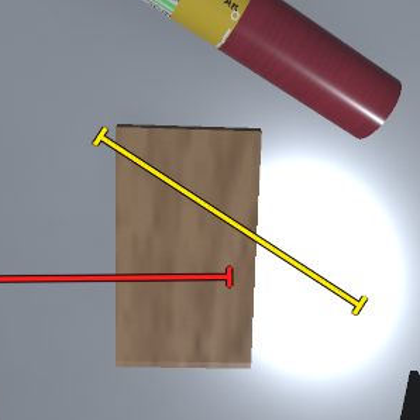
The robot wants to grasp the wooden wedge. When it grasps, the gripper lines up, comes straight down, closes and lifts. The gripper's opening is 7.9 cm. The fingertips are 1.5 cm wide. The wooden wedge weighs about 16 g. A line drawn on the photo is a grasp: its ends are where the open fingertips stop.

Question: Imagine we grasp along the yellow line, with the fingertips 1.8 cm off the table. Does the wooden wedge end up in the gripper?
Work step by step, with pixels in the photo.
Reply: Open fingertips: (100, 136) and (359, 305)
Way in: clear.
Between the pads: nothing. They close 0.5 cm short of it.
Answer: No.
